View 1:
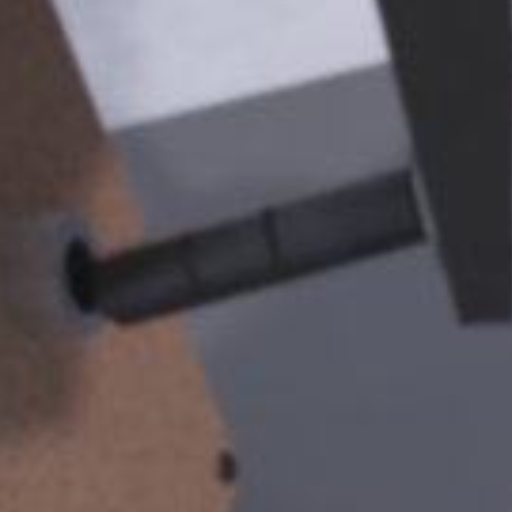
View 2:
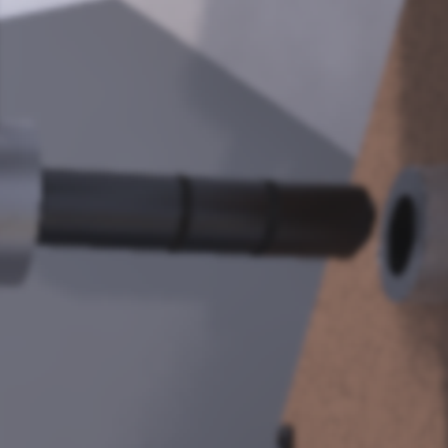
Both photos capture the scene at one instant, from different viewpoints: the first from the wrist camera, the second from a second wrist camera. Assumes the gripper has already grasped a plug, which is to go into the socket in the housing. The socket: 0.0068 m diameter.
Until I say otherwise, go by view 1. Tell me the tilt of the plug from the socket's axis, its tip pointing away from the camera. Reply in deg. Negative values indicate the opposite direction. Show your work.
If it were straight, the plug would be seen about 66° from end-on
It's seen about 66° from end-on
Its tail end leans 66 - 66 = 0°
Answer: 0
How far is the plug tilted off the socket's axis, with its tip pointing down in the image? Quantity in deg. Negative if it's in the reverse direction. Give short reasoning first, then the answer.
Tip at (104, 296)
20 mm back along its center line: (315, 234)
If it were straight, that would be at (324, 281)
The difference has a component of 47.8 px up in the image
At about 12.18 px/mm, that's 47.8 / 12.18 = 3.9 mm
Its tail end leans asin(3.9 / 20) = 11° that way, so its tip points down in the image
Answer: +11
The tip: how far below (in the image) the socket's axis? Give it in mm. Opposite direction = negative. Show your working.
Tip at (104, 296), socket at (82, 277)
Gap along the axis ≈ 2.6 mm
Pushed straight in, it lands at (76, 298)
Its miss has a component of 20.7 px down in the image
Scale that way ≈ 11.63 px/mm
Offset = 20.7 / 11.63 = 1.8 mm
Answer: +1.8
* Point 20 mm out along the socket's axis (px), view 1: (299, 262)
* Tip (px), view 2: (362, 223)
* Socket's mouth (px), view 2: (401, 235)
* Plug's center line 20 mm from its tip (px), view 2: (139, 212)
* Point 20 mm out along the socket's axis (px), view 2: (161, 243)
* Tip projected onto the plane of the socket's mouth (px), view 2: (393, 222)
